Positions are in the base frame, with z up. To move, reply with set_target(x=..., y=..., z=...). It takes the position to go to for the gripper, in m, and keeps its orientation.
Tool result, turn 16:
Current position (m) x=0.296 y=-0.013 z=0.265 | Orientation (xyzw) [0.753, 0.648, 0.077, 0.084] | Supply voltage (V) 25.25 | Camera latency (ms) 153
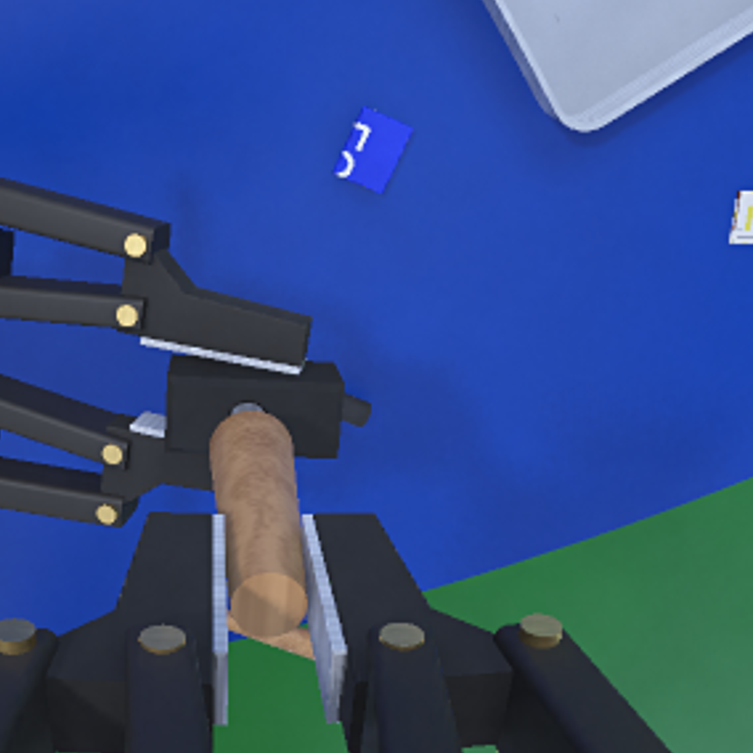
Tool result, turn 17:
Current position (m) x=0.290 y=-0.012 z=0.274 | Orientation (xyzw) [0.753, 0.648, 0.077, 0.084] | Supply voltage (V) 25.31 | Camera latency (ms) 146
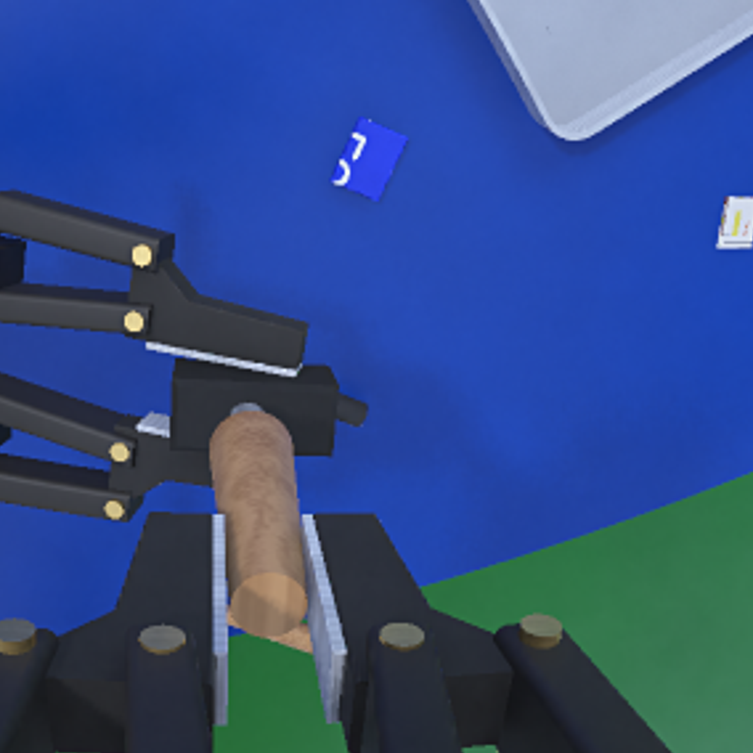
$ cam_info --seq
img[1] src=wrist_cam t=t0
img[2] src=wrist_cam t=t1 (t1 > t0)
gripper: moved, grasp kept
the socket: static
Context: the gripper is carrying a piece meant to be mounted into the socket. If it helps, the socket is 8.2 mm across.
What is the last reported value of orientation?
[0.753, 0.648, 0.077, 0.084]

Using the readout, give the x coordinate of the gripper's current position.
0.290 m

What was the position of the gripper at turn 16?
x=0.296 y=-0.013 z=0.265

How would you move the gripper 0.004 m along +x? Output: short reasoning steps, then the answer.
Now at x=0.290 y=-0.012 z=0.274
Move by x=0.004 y=0.000 z=0.000
x: 0.290 + 0.004 = 0.294
y: -0.012 + 0.000 = -0.012
z: 0.274 + 0.000 = 0.274
Final answer: set_target(x=0.294, y=-0.012, z=0.274)
